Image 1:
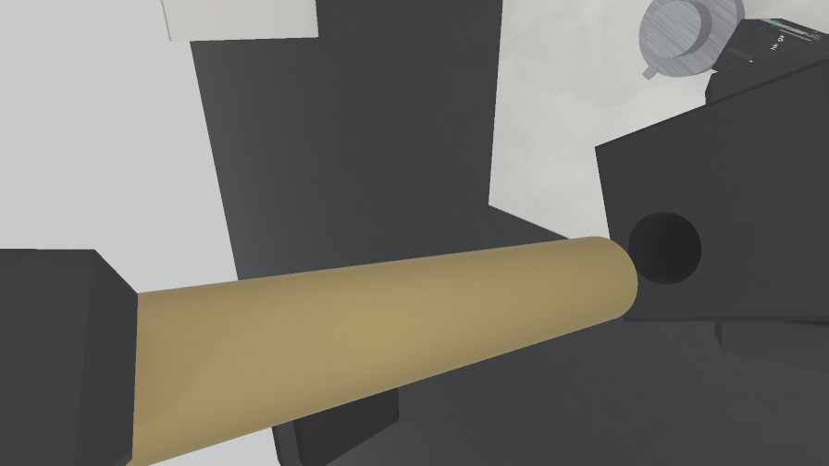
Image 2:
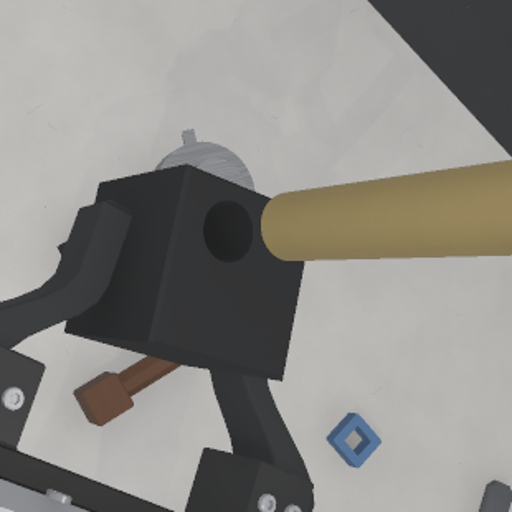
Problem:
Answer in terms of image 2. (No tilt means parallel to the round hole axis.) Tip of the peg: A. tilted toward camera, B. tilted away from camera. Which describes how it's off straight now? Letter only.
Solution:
B

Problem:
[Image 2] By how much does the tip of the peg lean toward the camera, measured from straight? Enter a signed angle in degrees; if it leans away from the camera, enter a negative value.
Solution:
-3.8°

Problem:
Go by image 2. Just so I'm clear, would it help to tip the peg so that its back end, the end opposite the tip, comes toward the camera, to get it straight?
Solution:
No

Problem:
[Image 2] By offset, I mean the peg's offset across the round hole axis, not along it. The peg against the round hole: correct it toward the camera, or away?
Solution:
away

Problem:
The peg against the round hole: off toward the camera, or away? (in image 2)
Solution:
toward the camera
